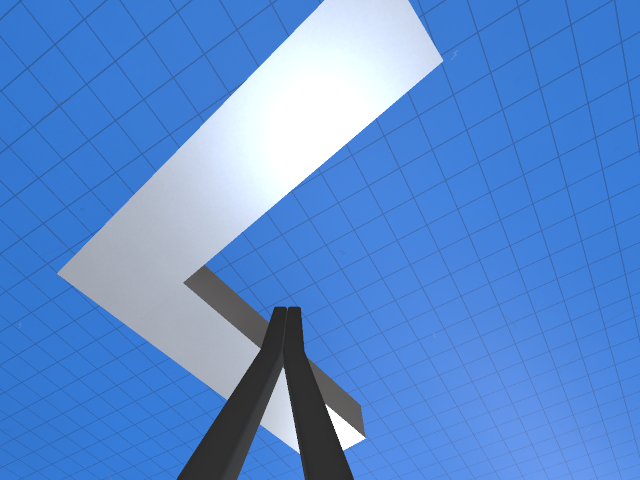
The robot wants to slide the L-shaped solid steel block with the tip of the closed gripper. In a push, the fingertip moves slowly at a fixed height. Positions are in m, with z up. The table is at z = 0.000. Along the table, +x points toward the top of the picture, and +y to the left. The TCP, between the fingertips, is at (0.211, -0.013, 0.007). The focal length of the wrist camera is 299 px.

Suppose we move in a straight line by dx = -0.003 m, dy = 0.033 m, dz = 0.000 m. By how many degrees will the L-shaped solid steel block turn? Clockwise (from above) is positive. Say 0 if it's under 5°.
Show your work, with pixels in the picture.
The push goes from (287, 316) to (198, 323).
In the picture, it goes mostly left.
The center of mass is at (248, 277).
The push's line passes below the center of mass.
Pushing left, below the center of mass, turns it clockwise.
Answer: 18
